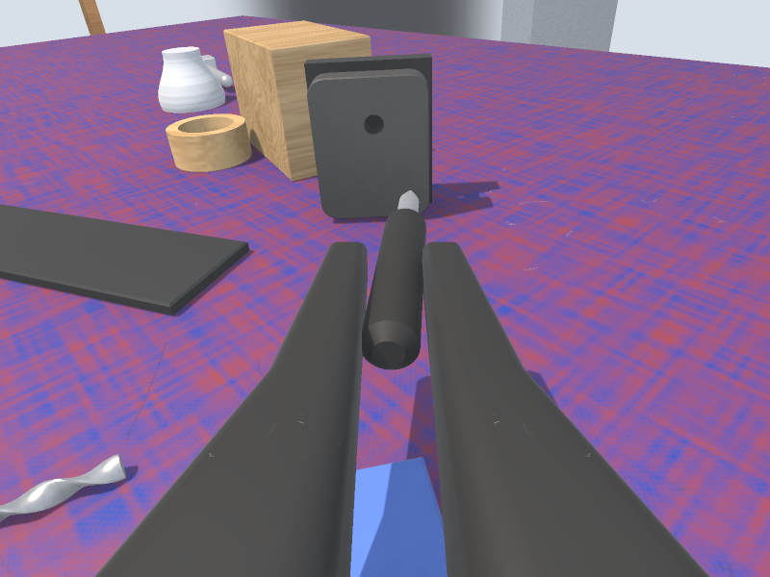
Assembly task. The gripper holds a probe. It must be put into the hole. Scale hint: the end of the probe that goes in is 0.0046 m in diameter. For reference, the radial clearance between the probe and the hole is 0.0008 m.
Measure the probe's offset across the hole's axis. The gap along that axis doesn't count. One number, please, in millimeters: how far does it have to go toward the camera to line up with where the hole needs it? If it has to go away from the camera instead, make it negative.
+4.8 mm
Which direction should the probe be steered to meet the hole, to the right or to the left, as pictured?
It should be steered to the left.
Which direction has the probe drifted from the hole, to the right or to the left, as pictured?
It has drifted to the right.
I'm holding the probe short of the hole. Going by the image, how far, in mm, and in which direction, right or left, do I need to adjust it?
9.8 mm, left
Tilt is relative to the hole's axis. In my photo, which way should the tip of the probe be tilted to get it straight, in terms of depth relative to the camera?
Toward the camera
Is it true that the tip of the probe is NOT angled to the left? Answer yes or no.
yes
